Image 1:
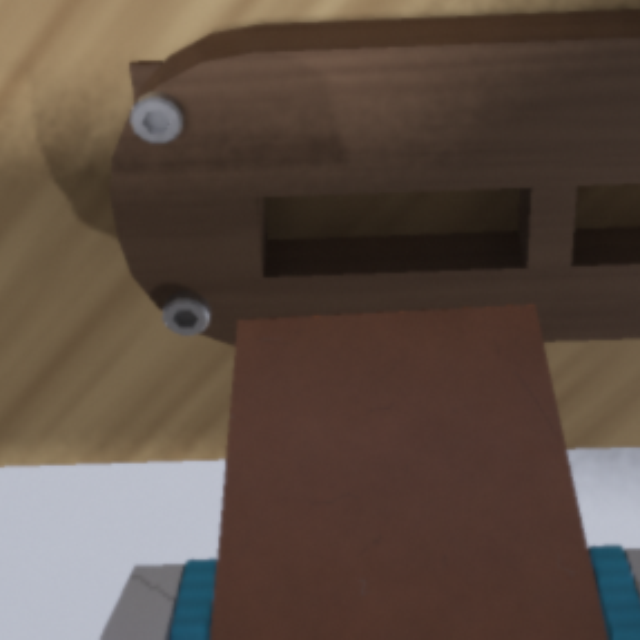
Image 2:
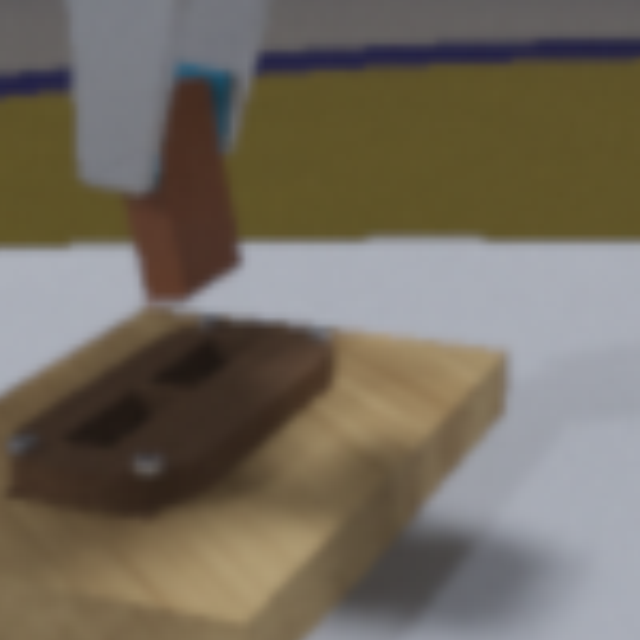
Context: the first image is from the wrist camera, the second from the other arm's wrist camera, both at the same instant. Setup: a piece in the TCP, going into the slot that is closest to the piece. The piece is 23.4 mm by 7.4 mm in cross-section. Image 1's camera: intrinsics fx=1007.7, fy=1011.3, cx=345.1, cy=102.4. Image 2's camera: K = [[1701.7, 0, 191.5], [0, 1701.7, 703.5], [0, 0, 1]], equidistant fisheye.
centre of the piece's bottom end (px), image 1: [387, 340]
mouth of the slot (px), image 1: [393, 233]
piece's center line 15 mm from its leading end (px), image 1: [398, 513]
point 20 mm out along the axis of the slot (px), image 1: [405, 388]
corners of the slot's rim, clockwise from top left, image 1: [255, 197], [531, 187], [527, 268], [263, 277]
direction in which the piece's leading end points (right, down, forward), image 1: [-0.02, -0.61, 0.79]
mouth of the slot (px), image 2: [201, 362]
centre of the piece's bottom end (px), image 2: [196, 285]
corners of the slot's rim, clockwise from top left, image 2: [145, 381], [209, 338], [255, 344], [193, 388]
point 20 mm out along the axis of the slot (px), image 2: [198, 249]
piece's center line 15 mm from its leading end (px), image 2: [179, 199]
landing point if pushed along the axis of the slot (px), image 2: [198, 359]
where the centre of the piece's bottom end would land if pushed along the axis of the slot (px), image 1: [382, 244]
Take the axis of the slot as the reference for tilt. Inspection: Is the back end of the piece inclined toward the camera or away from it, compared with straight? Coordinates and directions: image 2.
The back end is inclined 4° away from the camera.
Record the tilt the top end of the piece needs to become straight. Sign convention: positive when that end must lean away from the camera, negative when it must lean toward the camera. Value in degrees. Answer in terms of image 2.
-4°
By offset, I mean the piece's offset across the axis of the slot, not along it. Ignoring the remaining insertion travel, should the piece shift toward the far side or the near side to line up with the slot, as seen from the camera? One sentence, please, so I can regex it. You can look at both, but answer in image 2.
It should shift toward the near side.
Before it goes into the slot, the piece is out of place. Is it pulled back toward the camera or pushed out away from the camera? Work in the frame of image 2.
Pushed out
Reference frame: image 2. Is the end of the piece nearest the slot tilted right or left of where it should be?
right
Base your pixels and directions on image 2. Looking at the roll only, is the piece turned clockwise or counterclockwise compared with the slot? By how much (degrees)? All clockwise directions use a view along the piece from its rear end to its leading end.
counterclockwise, 1°
